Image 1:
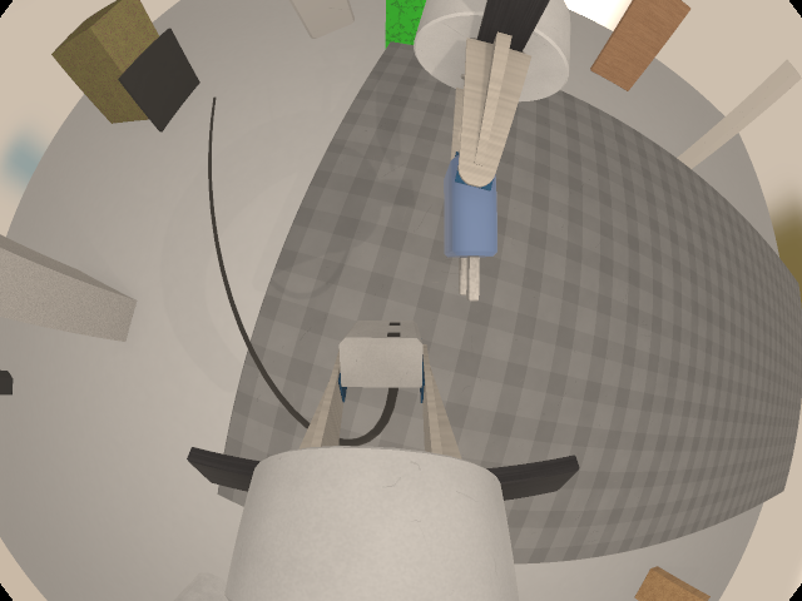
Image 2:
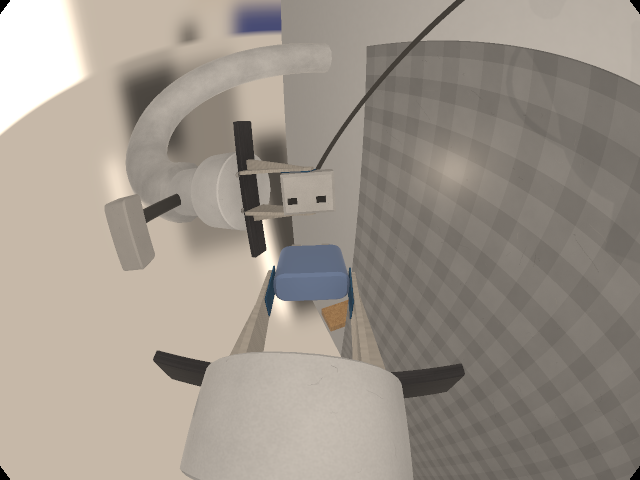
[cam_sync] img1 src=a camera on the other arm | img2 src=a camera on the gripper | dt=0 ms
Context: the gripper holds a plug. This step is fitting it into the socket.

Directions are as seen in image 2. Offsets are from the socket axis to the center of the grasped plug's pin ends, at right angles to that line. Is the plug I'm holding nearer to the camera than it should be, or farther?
It's farther than it should be.

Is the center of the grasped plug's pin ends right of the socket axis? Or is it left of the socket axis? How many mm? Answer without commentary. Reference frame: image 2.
3 mm right
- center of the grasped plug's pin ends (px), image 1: (467, 297)
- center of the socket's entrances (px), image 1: (394, 328)
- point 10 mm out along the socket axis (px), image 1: (394, 306)
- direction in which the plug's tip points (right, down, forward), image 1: [0.00, 0.99, 0.12]
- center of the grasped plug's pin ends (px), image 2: (310, 246)
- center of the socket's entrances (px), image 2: (306, 200)
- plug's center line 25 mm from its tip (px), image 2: (311, 261)
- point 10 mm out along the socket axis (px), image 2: (306, 203)
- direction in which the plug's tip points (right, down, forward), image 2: [-0.04, -0.38, 0.93]
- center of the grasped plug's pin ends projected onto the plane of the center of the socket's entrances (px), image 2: (310, 239)
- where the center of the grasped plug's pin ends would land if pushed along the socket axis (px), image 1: (466, 328)

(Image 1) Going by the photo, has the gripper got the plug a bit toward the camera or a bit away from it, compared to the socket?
A bit away from the camera, 4 mm.
